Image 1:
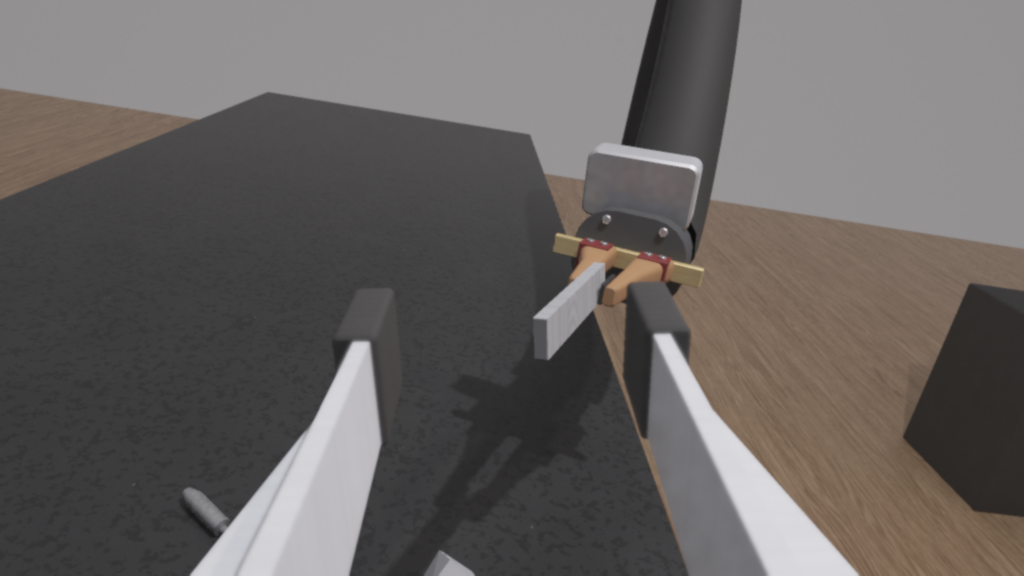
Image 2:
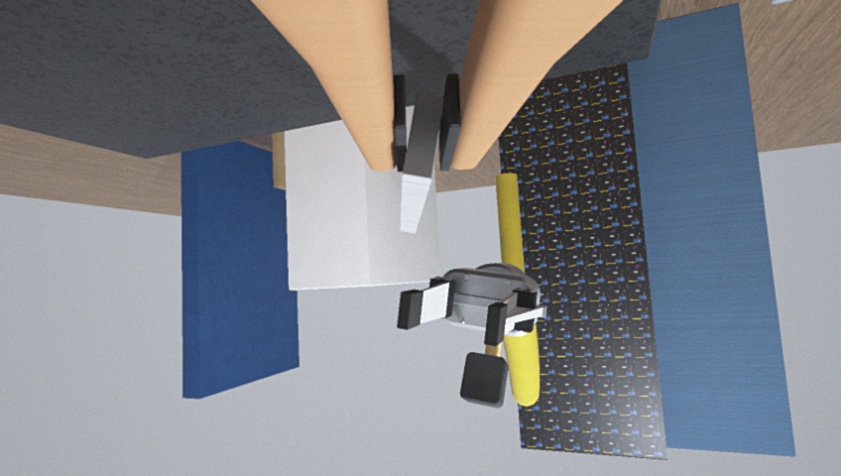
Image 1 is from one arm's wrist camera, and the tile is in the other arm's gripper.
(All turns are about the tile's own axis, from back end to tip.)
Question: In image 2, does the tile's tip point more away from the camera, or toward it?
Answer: away
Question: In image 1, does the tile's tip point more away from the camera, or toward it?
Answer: toward
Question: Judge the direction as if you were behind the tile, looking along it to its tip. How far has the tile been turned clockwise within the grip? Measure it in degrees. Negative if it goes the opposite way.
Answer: 11
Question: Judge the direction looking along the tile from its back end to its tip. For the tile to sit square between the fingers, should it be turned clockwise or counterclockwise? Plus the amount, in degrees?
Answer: 11° counterclockwise
